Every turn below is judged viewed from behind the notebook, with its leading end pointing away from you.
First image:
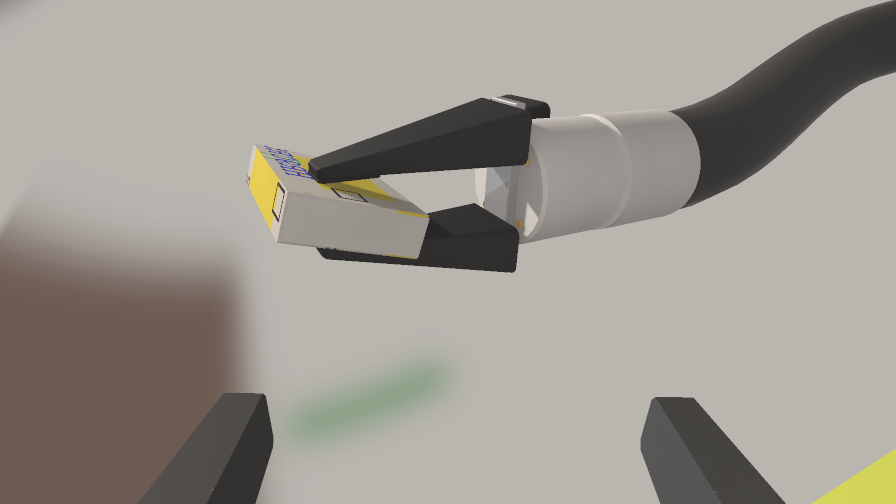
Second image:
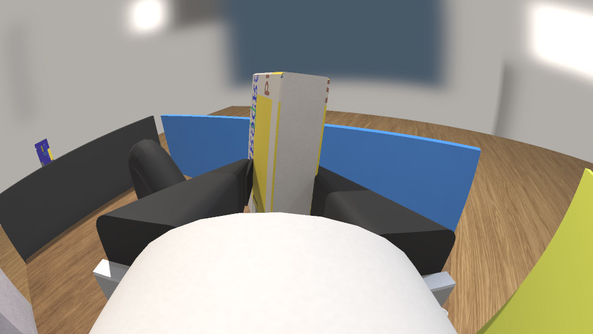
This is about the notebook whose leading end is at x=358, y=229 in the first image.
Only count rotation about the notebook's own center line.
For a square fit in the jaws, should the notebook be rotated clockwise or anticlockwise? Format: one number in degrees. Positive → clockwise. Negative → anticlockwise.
17
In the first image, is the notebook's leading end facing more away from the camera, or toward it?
toward
